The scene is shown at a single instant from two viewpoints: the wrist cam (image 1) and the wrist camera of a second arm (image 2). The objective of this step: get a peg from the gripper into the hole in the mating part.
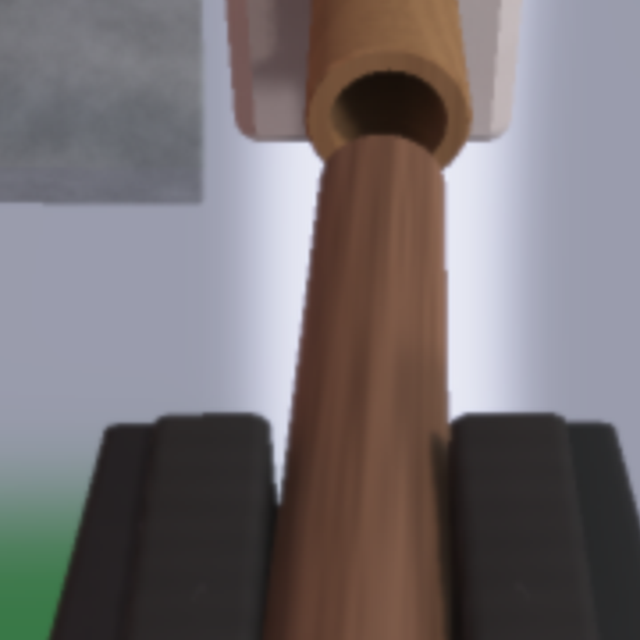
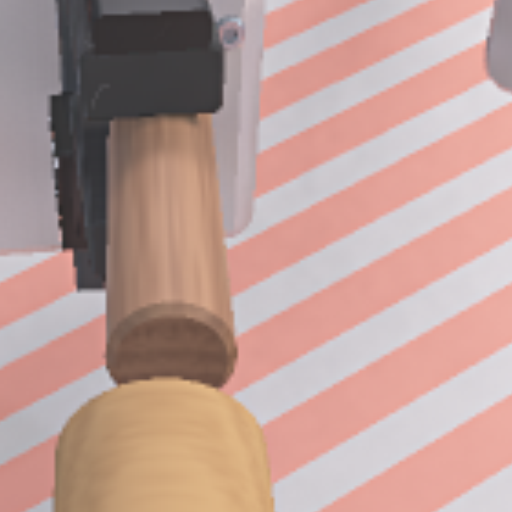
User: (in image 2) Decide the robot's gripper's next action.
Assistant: Swing the peg's rear end 3° towards the camera, pivoting on its leading end. Shift the peg 1.2 mm left and 0.8 mm towards the camera. Then guide it straight in.
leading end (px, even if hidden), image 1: (382, 183)
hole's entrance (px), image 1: (388, 122)
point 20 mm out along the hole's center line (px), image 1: (392, 247)
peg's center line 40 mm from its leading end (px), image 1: (363, 533)
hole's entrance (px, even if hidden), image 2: (161, 455)
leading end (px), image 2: (171, 362)
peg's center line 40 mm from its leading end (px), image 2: (161, 139)
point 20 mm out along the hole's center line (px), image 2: (154, 300)
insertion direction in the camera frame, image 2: [0.04, 0.73, -0.69]
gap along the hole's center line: 12.2 mm
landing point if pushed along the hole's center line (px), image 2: (177, 462)
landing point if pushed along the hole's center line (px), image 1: (380, 111)
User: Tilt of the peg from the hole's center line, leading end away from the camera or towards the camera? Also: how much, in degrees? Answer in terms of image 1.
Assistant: 0°
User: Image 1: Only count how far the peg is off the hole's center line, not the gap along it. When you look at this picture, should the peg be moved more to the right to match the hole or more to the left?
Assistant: right
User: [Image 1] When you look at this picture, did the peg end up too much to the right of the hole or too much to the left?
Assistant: left
